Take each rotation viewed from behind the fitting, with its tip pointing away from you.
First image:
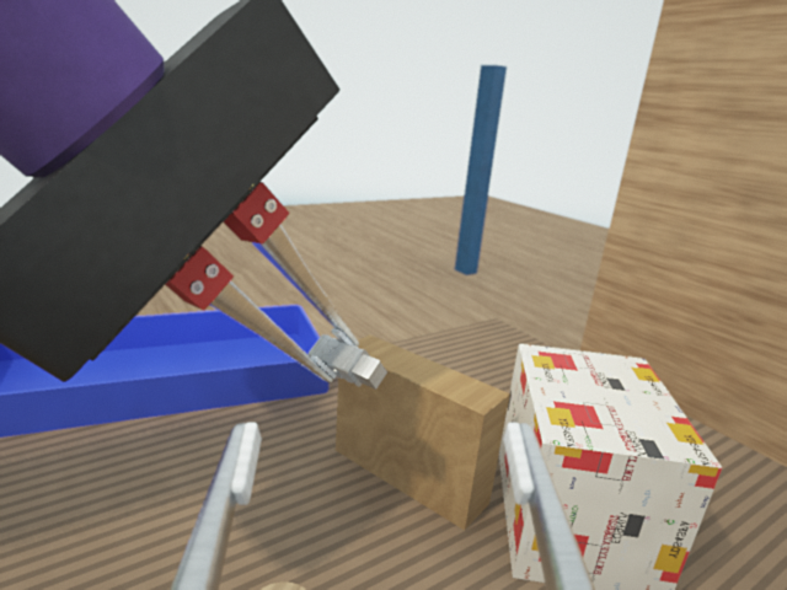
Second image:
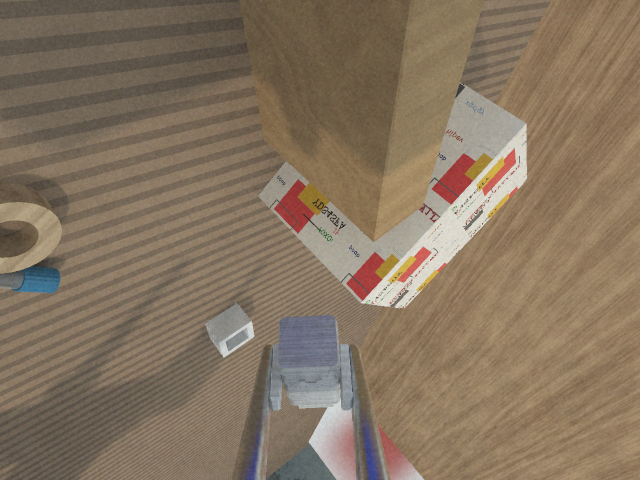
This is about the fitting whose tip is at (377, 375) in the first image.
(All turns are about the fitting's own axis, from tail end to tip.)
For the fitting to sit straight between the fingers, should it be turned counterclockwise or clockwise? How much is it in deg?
clockwise, 2 deg
